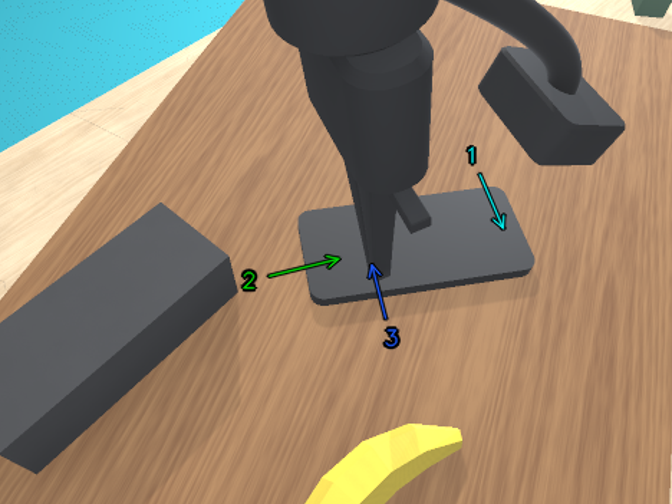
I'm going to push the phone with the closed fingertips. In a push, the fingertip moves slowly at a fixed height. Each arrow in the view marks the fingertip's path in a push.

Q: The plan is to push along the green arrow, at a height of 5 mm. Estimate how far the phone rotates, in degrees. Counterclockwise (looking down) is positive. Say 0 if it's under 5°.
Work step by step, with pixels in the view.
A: The push goes from [269, 276] to [338, 259].
In the view, it goes mostly right.
The center of mass is at [412, 242].
The push's line passes through the center of mass.
Pushing right, through the center of mass, slides it with almost no turn.
Answer: 0
